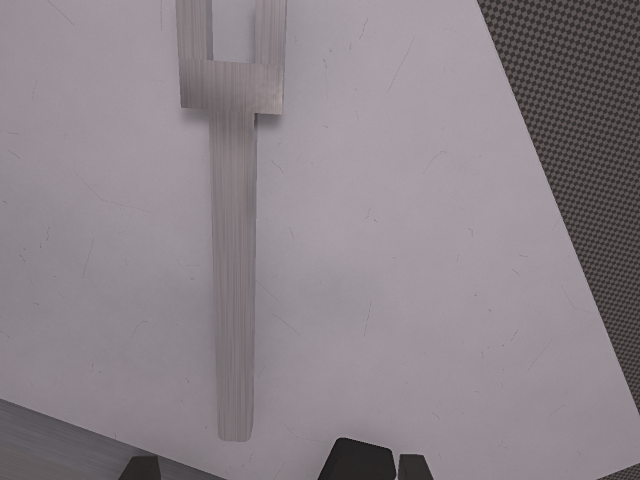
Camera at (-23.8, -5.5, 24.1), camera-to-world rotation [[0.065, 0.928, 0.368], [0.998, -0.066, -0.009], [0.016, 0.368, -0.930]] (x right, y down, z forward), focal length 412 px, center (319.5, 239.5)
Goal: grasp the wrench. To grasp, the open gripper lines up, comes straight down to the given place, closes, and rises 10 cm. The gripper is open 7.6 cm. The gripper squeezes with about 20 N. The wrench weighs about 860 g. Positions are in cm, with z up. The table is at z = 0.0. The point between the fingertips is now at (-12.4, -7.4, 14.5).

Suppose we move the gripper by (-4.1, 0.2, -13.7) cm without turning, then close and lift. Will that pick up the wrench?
No
